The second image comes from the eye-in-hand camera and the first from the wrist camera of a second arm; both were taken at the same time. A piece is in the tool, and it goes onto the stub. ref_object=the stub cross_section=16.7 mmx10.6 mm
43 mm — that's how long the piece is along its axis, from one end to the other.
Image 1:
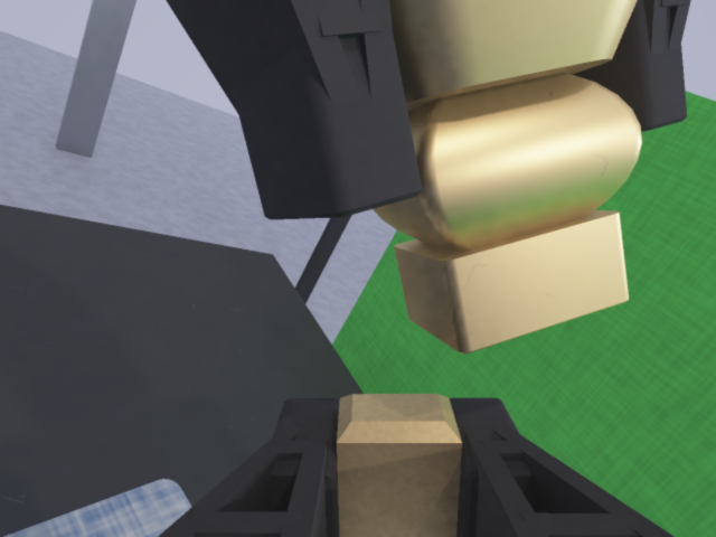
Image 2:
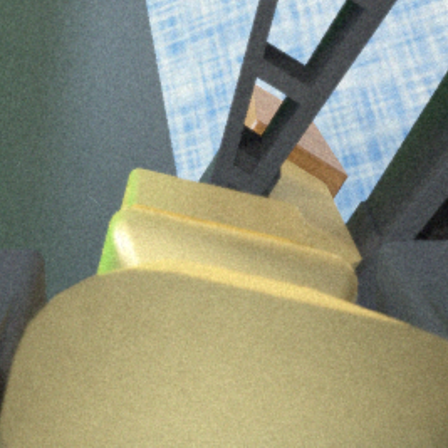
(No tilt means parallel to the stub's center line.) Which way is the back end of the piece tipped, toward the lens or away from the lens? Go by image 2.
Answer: Away from the lens
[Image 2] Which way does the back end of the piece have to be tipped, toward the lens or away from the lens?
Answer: Toward the lens
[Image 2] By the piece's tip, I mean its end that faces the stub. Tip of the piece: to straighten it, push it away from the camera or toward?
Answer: Away
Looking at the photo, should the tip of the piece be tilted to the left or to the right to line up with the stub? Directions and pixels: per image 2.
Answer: To the right.
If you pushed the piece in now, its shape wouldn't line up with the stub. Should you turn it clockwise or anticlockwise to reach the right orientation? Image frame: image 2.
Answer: Turn it clockwise.
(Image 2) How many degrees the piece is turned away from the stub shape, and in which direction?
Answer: 17° counterclockwise
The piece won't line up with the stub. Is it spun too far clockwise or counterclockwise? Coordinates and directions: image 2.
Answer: It's spun 17° too far counterclockwise.
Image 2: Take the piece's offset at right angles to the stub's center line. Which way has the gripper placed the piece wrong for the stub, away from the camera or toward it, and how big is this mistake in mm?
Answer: Toward the camera, 7 mm.
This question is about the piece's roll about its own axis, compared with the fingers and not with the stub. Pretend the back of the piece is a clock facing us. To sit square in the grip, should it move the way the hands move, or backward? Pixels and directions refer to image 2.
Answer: It should move backward, 15°.
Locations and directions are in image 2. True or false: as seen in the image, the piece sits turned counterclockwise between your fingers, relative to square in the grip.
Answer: False
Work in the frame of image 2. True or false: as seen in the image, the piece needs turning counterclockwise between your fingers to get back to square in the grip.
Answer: True
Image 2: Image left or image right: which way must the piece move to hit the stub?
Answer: Image right
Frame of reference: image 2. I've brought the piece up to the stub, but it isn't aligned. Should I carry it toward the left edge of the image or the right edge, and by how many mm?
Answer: The right edge, 14 mm
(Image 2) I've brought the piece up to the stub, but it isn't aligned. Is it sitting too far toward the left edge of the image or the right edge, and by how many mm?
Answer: The left edge, 14 mm
